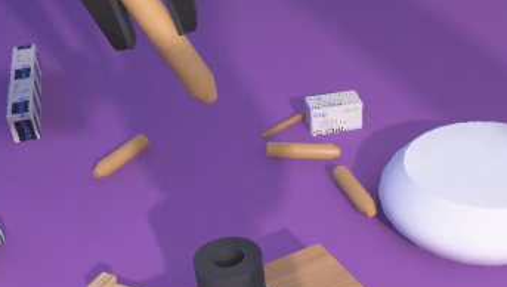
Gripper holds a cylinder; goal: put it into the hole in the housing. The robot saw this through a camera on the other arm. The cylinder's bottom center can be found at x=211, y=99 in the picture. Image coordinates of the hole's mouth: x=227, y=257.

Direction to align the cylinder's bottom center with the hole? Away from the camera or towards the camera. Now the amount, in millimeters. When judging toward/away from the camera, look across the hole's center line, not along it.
13 mm towards
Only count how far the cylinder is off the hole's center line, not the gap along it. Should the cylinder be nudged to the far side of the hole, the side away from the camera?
No
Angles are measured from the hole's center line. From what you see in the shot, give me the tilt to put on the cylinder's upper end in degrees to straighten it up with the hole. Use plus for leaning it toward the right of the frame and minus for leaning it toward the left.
27°
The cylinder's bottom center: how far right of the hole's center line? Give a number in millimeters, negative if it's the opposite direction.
3
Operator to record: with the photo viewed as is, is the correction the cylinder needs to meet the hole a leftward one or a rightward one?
Leftward
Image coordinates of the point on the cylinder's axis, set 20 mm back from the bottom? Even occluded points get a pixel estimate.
x=174, y=47
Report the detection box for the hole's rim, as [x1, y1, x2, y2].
[211, 247, 243, 267]
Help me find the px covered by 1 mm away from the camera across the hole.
1.7
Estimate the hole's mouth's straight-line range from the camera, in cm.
25.6 cm
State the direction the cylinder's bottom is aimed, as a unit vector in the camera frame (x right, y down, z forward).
[0.50, 0.62, 0.61]
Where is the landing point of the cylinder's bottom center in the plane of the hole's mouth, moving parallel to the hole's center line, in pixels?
x=231, y=235
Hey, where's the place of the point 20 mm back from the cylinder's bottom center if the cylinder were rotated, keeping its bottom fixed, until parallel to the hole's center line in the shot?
x=202, y=37
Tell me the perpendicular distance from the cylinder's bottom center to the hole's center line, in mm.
13
